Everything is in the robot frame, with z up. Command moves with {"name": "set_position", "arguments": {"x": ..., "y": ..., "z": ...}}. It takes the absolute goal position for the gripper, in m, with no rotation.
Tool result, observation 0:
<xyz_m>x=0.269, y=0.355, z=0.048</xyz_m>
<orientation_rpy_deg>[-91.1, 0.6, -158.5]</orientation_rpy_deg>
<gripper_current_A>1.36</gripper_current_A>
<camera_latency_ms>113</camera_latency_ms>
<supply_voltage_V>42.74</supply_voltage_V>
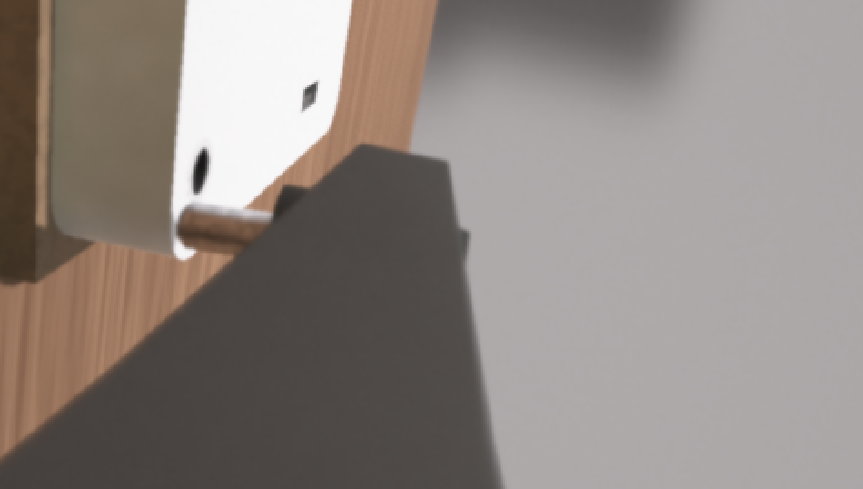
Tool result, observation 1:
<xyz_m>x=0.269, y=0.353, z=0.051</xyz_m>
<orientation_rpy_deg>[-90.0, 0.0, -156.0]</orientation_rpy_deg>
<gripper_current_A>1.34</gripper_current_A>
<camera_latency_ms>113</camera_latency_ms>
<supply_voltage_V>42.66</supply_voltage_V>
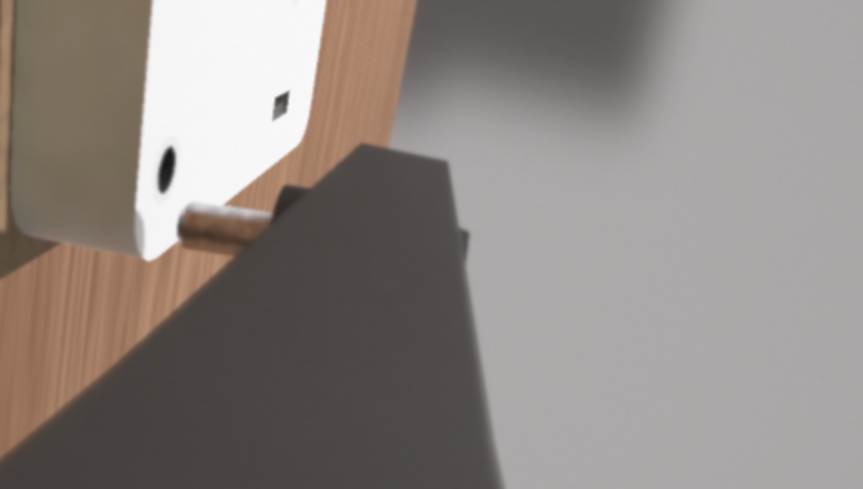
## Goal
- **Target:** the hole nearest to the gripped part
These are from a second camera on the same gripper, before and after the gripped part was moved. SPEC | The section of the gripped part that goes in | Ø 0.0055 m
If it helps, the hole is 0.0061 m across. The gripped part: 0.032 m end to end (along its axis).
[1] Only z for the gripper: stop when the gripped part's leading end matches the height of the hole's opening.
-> {"name": "set_position", "arguments": {"x": 0.269, "y": 0.353, "z": 0.045}}
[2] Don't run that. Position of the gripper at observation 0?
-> x=0.269, y=0.355, z=0.048
